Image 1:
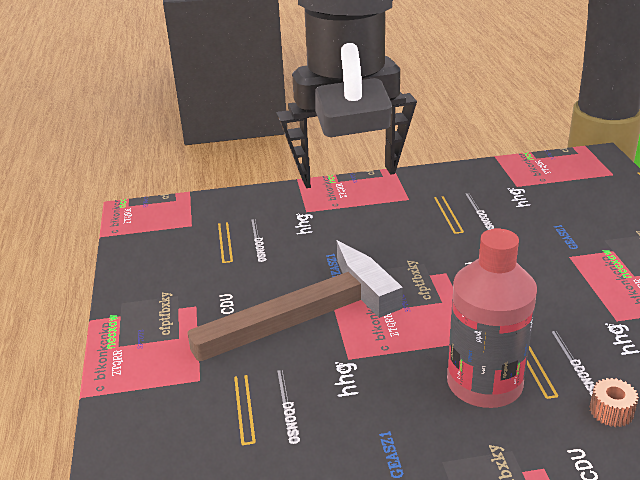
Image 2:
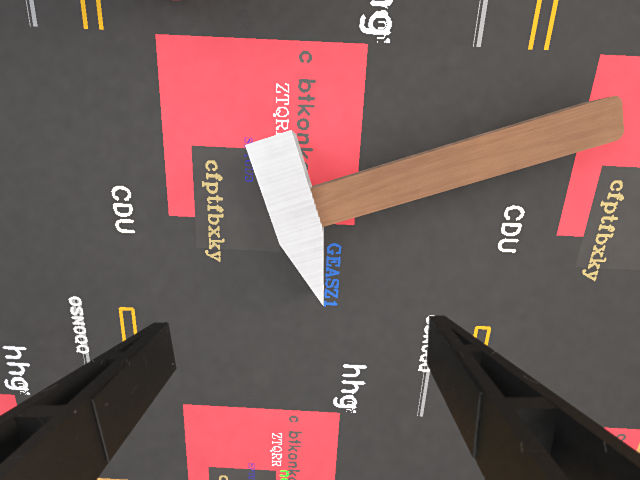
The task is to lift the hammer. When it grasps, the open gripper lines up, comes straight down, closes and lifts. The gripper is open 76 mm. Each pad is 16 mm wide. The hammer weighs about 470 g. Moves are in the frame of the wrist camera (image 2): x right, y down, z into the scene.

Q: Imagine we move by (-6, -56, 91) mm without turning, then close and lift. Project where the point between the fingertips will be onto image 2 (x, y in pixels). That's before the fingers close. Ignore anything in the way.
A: (299, 197)

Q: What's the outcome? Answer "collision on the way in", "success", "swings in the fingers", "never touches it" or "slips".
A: collision on the way in

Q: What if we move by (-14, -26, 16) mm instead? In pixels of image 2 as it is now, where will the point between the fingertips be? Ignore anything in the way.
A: (261, 252)

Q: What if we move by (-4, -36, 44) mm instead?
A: (297, 227)

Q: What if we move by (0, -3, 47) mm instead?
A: (305, 301)

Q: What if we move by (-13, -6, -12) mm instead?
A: (244, 335)
